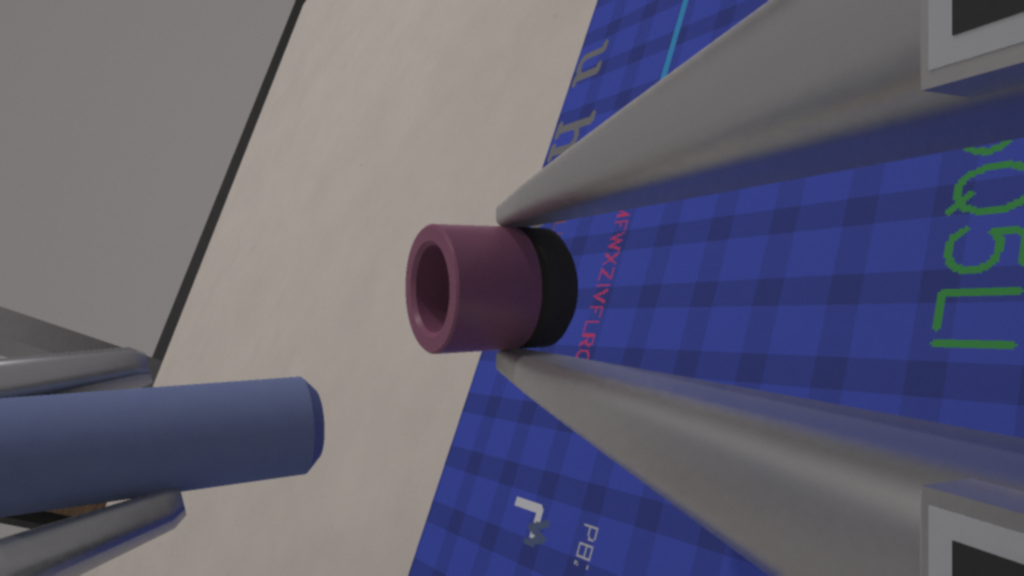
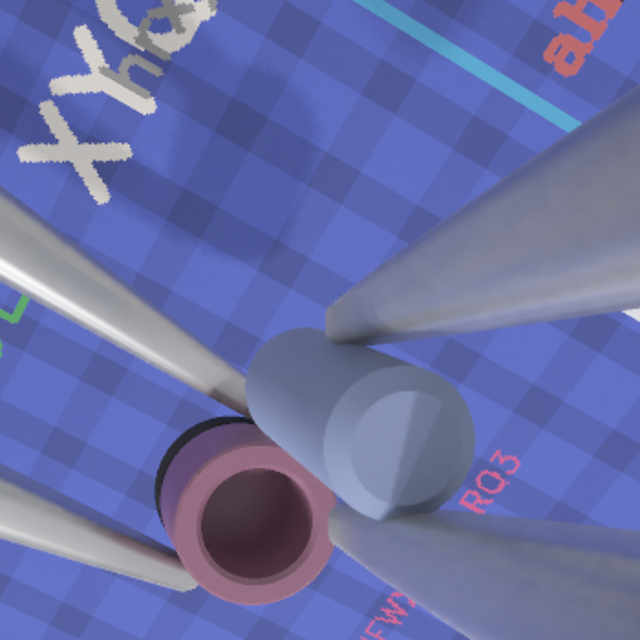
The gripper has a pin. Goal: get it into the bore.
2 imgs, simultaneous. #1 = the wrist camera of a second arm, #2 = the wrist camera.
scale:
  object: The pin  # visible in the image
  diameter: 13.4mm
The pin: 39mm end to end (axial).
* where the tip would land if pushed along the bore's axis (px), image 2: (262, 362)

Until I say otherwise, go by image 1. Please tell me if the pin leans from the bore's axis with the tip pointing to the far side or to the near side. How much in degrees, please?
0°
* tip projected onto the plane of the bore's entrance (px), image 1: (457, 408)
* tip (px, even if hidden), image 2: (301, 385)
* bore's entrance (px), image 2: (258, 525)
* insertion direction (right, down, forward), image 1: [0.86, -0.01, 0.50]
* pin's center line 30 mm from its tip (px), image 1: (61, 450)
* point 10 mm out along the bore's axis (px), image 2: (274, 544)
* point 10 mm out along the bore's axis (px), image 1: (371, 289)
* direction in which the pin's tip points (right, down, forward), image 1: [0.86, -0.01, 0.50]

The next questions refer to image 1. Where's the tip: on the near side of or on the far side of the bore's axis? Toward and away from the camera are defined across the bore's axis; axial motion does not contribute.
near side
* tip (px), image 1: (315, 423)
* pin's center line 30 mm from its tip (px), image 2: (375, 429)
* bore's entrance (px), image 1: (428, 289)
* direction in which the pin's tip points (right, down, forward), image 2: [-0.26, -0.17, 0.95]

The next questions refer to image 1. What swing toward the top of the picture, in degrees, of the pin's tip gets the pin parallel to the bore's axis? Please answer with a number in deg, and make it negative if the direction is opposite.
0
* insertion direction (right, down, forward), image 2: [-0.26, -0.17, 0.95]
